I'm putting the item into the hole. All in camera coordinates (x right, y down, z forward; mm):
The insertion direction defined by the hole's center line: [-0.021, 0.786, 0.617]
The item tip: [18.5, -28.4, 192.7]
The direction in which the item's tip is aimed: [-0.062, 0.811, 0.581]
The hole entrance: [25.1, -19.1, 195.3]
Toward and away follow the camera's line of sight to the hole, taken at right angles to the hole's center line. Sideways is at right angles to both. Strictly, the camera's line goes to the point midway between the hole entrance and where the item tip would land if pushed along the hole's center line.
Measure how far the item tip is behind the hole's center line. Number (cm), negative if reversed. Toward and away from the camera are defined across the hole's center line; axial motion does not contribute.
0.27
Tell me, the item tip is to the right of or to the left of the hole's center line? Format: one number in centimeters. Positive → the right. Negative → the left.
-0.72
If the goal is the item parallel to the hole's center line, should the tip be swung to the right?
Yes
